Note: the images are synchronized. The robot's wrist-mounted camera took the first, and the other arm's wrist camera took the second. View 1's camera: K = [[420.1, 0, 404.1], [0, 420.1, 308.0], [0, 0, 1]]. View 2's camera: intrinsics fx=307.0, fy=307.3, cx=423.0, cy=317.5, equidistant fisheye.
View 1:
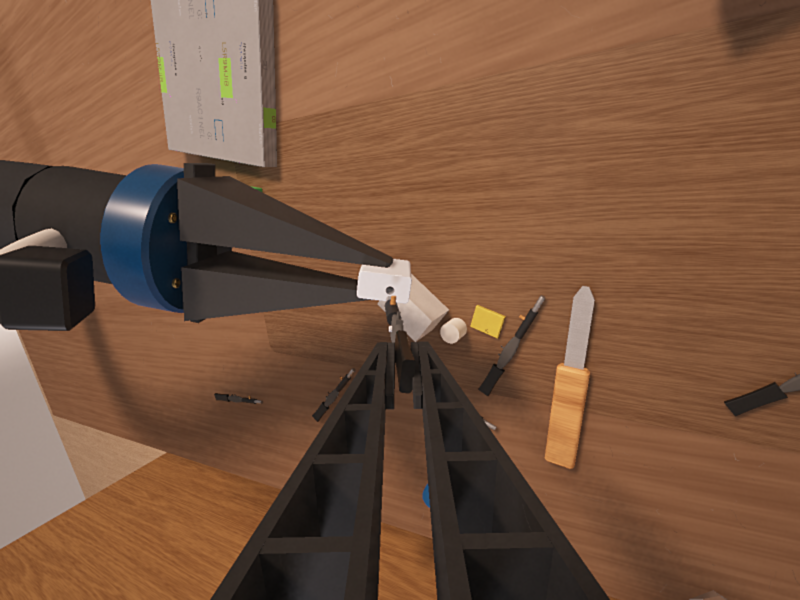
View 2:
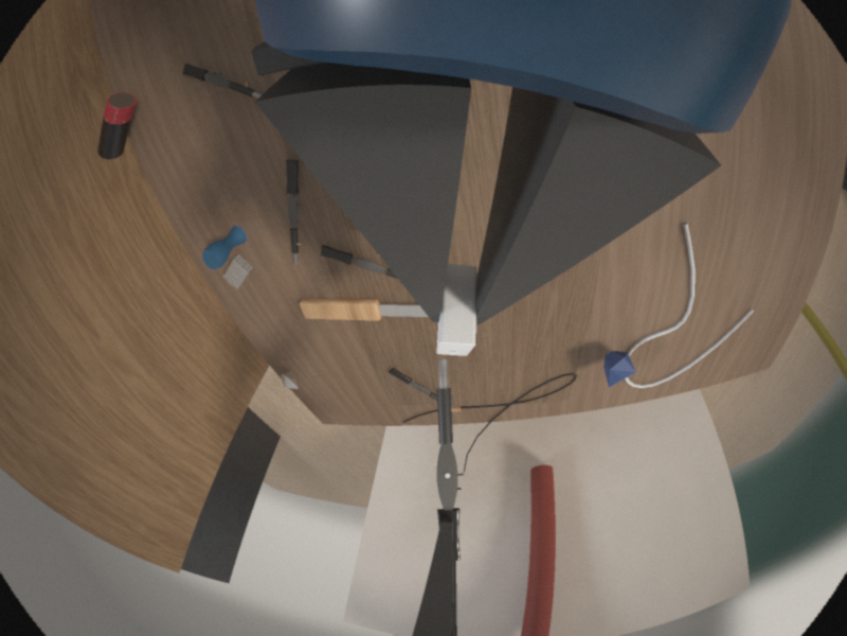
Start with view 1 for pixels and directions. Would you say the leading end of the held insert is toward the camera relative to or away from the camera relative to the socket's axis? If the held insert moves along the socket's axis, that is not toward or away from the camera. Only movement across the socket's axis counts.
Away
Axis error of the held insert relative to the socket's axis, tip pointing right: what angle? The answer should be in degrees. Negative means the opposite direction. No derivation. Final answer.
-4
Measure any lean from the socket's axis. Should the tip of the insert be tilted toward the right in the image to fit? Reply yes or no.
yes
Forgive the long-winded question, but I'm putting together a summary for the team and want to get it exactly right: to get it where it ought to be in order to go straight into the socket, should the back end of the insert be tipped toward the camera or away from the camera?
Away
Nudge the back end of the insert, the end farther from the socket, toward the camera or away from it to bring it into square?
Away from it
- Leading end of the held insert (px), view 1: x=389, y=299
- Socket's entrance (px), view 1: x=389, y=290
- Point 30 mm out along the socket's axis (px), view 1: x=388, y=312
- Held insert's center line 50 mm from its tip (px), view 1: x=396, y=330
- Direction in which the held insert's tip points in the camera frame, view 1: [-0.09, -0.25, 0.97]
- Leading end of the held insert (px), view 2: x=442, y=359
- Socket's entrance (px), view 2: x=451, y=351
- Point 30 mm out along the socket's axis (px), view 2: x=446, y=422
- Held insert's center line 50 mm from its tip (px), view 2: x=447, y=476
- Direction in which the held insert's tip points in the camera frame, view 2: [-0.04, -0.97, 0.22]
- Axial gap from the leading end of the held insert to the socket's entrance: 4 mm
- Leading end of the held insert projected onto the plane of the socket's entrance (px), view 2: x=443, y=350
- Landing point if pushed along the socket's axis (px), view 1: x=389, y=297
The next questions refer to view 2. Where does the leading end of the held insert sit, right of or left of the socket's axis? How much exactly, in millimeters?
Left, 3 mm
